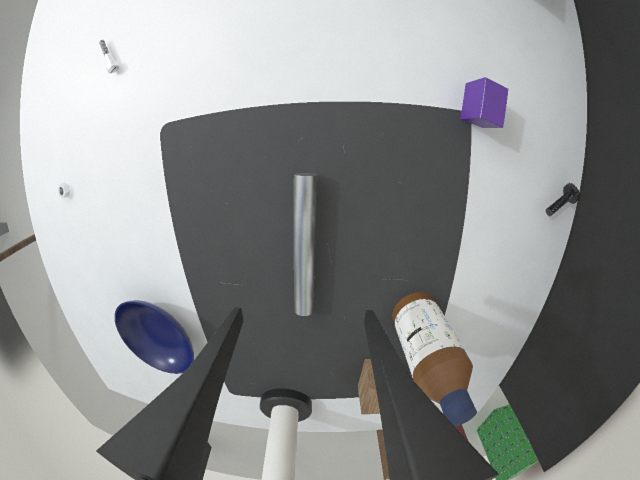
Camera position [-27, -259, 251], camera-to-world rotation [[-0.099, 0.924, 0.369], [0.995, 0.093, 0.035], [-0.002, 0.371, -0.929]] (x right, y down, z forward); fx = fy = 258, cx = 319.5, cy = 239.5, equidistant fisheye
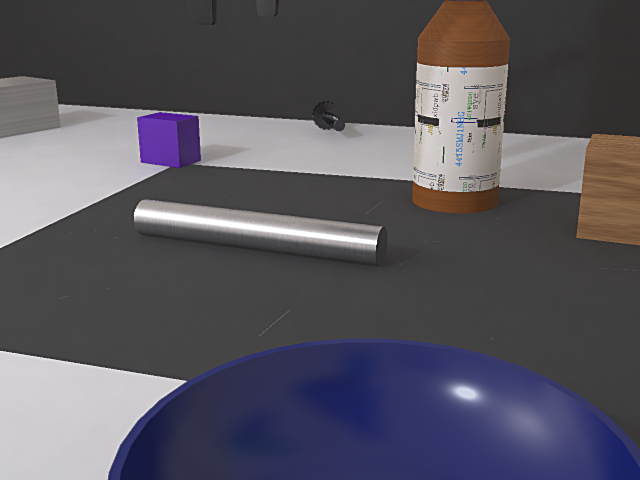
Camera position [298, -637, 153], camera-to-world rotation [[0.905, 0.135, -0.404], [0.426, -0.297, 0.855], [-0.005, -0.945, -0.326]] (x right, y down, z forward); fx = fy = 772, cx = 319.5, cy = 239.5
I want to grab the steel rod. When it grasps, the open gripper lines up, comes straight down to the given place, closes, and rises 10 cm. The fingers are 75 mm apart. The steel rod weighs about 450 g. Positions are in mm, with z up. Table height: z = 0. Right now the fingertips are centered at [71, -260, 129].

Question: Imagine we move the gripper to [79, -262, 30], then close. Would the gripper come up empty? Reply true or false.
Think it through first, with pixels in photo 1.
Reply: Open fingertips: [268, 256] and [346, 257]
Their height above the table: 30 mm
Way in: clear.
Between the pads: nothing. They close 8 mm short of it.
Answer: true

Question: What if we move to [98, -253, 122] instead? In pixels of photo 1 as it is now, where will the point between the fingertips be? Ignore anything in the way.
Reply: [311, 340]

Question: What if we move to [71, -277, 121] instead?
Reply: [276, 305]

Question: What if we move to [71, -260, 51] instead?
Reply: [308, 259]

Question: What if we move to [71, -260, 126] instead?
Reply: [303, 313]

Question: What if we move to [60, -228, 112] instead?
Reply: [355, 290]

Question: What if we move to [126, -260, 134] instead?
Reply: [297, 377]

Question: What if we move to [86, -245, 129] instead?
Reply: [325, 335]

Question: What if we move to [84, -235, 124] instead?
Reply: [341, 329]
